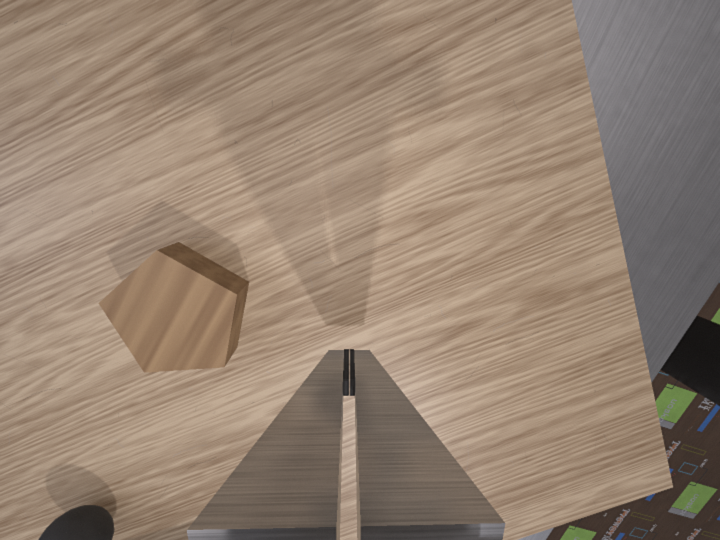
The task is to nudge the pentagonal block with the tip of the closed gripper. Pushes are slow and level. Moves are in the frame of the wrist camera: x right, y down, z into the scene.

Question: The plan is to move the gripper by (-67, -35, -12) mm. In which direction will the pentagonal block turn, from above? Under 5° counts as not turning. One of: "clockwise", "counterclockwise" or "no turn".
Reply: counterclockwise

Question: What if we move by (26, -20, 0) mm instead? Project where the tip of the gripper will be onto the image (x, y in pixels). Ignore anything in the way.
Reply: (404, 313)
